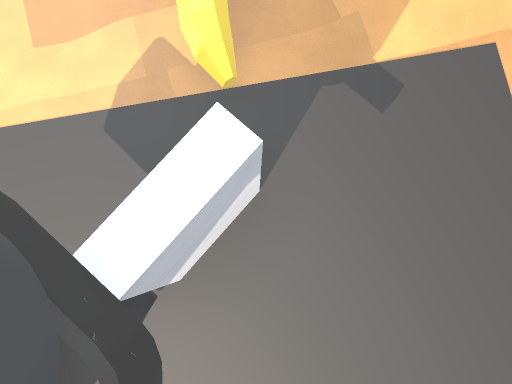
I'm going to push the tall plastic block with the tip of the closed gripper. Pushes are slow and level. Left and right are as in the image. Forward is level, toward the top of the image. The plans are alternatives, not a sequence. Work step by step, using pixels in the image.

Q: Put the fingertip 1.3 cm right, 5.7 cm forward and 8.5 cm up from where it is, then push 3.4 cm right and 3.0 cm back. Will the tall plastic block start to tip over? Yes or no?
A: Center of mass: (193, 214)
Path: (121, 151) to (214, 234)
The push is 9.1 cm up, and the edge of the base is 1.0 cm past the center of mass.
Tipping takes table friction over about 0.1, and most tables have more.
Answer: Yes

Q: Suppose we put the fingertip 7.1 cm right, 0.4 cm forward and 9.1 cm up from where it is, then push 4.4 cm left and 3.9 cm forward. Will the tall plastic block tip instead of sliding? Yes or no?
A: Center of mass: (193, 214)
Path: (284, 303) to (153, 186)
The push is 9.7 cm up, and the edge of the base is 1.0 cm past the center of mass.
Tipping takes table friction over about 0.1, and most tables have more.
Answer: Yes
